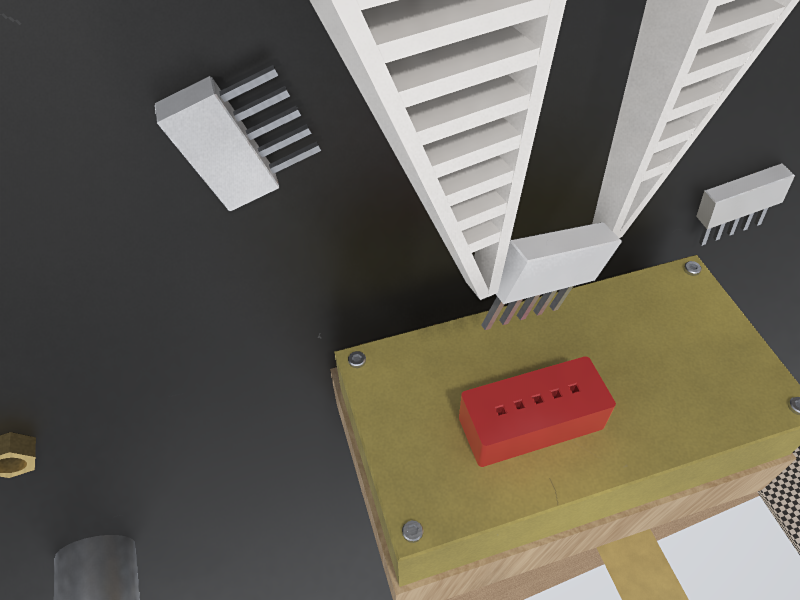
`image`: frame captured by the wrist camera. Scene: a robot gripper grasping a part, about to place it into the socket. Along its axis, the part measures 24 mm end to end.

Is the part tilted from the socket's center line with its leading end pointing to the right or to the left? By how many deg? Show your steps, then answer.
Leading end at [520, 317]
20 mm back along its center line: [559, 253]
If it were straight, that would be at [533, 257]
The difference has a component of 24.1 px to the right
At about 5.06 px/mm, that's 24.1 / 5.06 = 4.8 mm
Its tail end leans asin(4.8 / 20) = 14° that way, so its leading end points to the left
=> 14 degrees left
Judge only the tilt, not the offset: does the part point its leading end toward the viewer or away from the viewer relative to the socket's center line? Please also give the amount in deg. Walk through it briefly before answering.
Leading end at [520, 317]
20 mm back along its center line: [559, 253]
If it were straight, that would be at [533, 257]
The difference has a component of 13.1 px away from the viewer
At about 3.66 px/mm, that's 13.1 / 3.66 = 3.6 mm
Its tail end leans asin(3.6 / 20) = 10° that way, so its leading end points toward the viewer
=> 10 degrees toward
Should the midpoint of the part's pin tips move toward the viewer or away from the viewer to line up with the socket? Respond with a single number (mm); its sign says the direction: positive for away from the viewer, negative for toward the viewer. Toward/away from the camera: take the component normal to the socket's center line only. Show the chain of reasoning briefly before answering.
Leading end at [520, 317], socket at [538, 398]
Gap along the axis ≈ 27.8 mm
Pushed straight in, it lands at [506, 380]
Its miss has a component of 9.1 px away from the viewer
Scale that way ≈ 3.35 px/mm
Offset = 9.1 / 3.35 = 2.7 mm
=> -2.7
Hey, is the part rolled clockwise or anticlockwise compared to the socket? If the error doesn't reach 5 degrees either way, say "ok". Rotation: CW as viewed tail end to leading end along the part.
Anticlockwise
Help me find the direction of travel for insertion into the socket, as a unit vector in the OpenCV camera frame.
[0.01, 0.61, 0.79]
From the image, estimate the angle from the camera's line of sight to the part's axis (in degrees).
49
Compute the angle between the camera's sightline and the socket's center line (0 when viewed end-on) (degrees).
31
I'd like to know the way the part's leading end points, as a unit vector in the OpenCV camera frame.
[-0.27, 0.66, 0.70]
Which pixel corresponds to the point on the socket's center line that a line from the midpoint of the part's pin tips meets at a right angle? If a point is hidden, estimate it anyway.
[557, 336]
